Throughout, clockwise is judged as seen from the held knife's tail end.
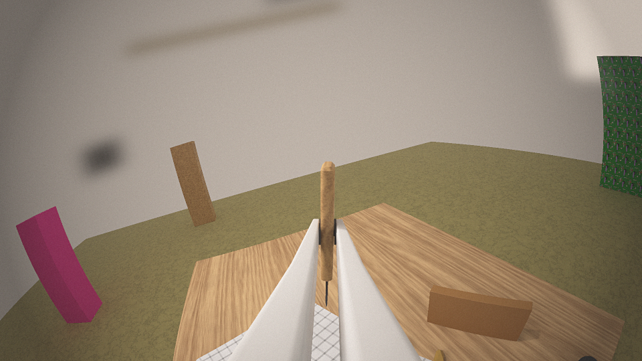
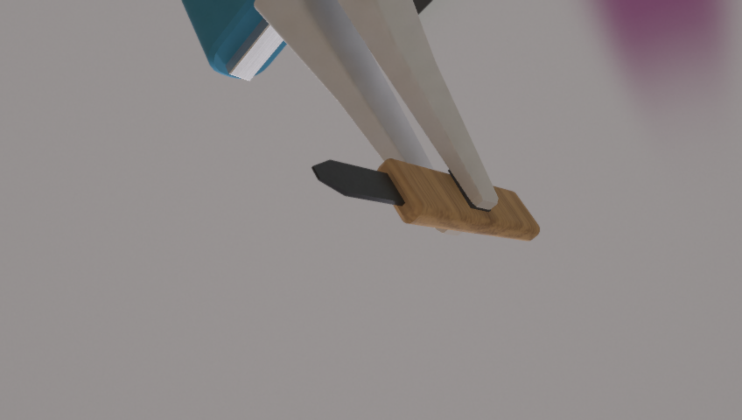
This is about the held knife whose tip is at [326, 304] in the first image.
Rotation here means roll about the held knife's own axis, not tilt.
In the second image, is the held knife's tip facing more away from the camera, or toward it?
toward

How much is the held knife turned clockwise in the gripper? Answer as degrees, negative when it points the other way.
2
